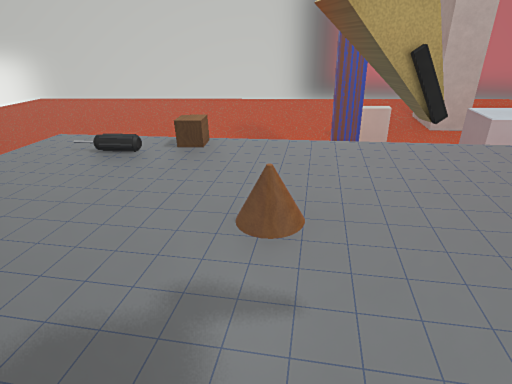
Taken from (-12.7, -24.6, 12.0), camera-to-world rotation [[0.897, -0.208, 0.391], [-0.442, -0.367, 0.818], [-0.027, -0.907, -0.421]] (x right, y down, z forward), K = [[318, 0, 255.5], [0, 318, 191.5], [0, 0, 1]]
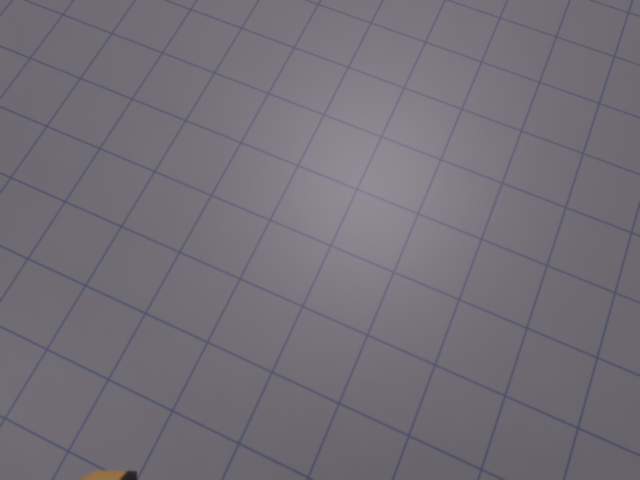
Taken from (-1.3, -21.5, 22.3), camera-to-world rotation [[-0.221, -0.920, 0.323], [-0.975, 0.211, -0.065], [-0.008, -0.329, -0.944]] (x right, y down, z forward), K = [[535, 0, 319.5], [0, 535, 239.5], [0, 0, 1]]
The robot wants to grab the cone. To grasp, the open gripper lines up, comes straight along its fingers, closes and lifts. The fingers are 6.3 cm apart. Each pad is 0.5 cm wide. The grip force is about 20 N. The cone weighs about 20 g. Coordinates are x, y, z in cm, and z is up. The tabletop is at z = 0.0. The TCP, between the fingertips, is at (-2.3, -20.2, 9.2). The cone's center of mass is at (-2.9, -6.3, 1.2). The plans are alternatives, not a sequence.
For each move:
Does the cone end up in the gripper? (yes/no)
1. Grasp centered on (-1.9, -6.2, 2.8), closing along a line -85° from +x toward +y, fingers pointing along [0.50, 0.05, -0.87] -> no
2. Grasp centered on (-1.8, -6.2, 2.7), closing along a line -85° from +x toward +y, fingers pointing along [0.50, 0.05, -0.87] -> no
